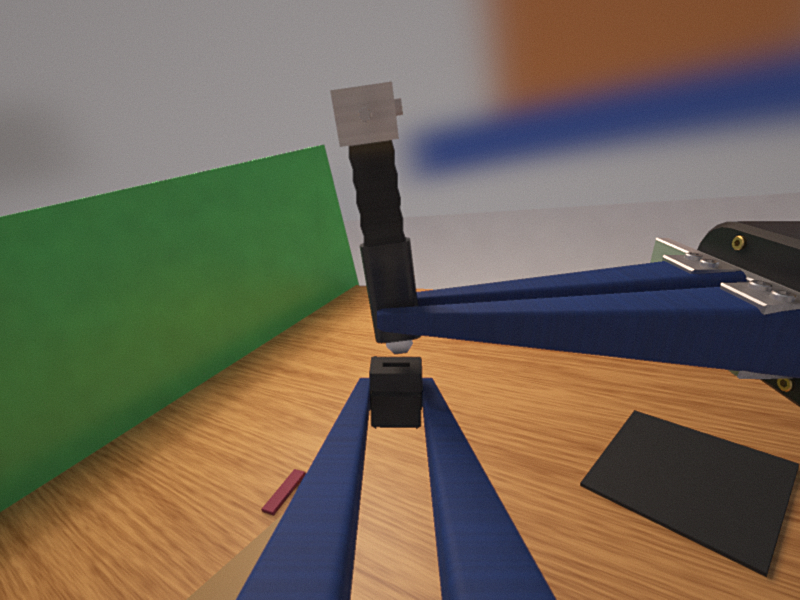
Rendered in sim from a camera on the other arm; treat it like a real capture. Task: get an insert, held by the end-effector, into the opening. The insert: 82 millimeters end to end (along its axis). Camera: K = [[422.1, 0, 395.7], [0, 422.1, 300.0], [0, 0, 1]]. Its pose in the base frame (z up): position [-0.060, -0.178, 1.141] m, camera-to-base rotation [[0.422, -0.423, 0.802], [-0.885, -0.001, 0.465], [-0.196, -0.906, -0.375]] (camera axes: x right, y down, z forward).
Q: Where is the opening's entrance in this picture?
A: [396, 364]
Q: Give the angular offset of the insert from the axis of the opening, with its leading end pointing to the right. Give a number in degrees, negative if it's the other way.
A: 7
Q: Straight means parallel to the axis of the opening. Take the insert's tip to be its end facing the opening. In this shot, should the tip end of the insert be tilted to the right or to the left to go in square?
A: It should be tilted to the left.
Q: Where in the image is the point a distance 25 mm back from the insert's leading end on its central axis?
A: [391, 285]
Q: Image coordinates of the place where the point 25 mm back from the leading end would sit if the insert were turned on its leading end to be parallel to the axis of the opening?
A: [401, 285]
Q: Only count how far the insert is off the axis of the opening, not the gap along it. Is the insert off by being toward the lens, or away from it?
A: Away from the lens, 1.7 mm.
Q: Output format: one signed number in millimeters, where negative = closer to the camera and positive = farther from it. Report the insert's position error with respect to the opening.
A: 1.7
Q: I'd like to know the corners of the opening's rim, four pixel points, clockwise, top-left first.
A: [382, 362], [409, 362], [409, 366], [382, 366]
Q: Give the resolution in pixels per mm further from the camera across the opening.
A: 1.5
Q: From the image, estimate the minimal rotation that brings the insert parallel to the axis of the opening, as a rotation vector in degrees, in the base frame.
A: [7, 3, 0]
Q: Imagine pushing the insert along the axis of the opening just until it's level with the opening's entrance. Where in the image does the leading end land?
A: [400, 362]
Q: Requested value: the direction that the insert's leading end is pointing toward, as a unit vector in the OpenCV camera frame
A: [0.13, 0.91, 0.39]
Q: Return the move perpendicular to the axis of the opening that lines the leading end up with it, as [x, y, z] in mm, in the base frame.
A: [-2.2, 0.7, 0.3]
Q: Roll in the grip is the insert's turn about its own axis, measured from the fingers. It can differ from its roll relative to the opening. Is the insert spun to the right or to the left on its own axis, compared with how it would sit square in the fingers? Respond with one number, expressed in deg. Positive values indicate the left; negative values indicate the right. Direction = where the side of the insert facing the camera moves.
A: 0
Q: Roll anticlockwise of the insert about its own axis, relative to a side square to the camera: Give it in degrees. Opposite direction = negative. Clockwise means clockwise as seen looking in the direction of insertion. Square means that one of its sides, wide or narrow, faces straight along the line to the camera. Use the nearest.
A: -2
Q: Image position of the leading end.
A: [400, 353]
